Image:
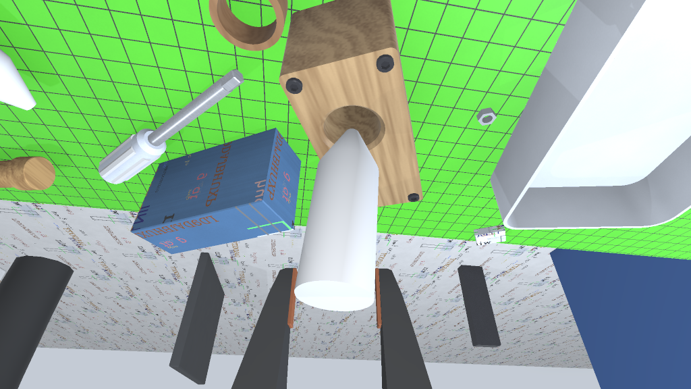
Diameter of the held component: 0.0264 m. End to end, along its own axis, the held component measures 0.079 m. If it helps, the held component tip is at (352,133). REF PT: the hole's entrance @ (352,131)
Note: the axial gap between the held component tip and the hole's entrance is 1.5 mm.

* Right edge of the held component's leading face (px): (359,134)
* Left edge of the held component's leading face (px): (345,133)
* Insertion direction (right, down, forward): [0.01, -0.81, 0.58]
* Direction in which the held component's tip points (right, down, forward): [0.09, -0.79, 0.61]
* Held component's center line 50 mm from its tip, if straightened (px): (352,226)
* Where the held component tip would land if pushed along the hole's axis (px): (352,131)

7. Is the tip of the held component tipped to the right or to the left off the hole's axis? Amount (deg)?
Right, 5°

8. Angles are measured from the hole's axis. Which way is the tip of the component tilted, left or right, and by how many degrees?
Right, 5 degrees

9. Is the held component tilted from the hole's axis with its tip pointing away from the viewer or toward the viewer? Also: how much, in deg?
Away, 2°

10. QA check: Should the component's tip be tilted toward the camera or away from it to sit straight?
The tip should be tilted 2° toward the camera.
